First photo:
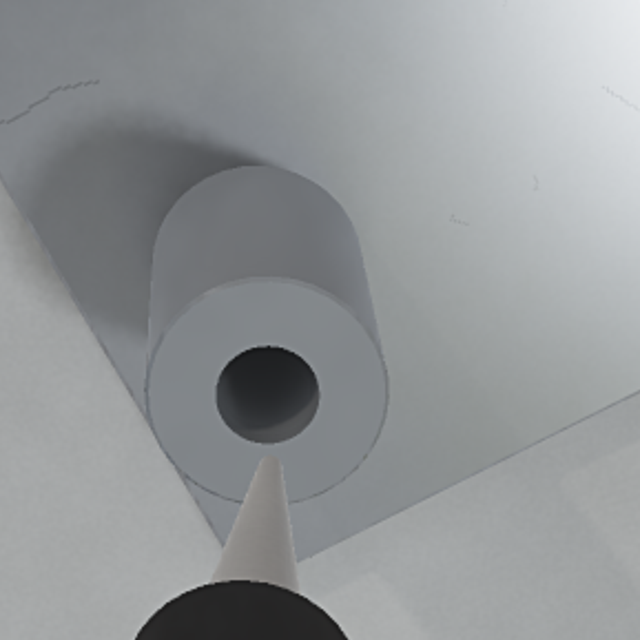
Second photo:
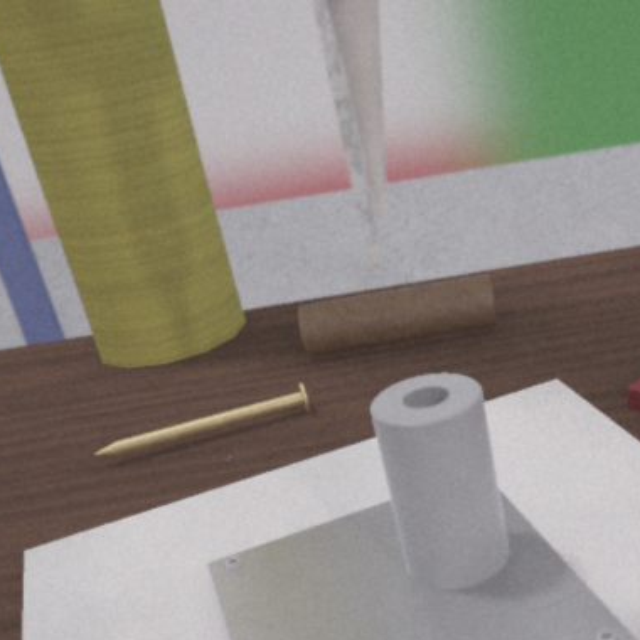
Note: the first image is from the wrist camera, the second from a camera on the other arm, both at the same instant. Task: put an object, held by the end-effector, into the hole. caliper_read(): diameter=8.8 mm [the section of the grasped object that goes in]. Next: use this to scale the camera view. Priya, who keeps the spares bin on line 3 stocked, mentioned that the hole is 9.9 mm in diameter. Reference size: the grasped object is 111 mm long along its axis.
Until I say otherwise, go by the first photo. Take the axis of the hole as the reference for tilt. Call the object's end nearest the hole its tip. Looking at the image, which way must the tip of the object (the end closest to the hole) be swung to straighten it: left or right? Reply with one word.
left

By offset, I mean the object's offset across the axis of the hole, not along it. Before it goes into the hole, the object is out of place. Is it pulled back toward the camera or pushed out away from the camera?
Pulled back

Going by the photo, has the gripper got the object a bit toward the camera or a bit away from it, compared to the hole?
A bit toward the camera, 9.2 mm.

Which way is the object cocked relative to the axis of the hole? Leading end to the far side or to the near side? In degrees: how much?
1 degree to the far side

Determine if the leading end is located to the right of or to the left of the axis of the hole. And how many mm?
0.2 mm left
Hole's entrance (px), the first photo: [267, 395]
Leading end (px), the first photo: [270, 465]
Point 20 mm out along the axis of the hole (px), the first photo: [273, 474]
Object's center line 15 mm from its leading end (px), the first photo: [261, 540]
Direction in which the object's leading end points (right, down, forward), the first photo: [-0.03, -0.41, 0.91]
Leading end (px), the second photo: [382, 218]
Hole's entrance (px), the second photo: [425, 397]
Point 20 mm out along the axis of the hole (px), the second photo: [407, 306]
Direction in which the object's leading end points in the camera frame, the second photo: [0.07, 0.88, 0.47]
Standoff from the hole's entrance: 40.6 mm
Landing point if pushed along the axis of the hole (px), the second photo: [423, 417]
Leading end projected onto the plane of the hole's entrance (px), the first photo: [258, 303]
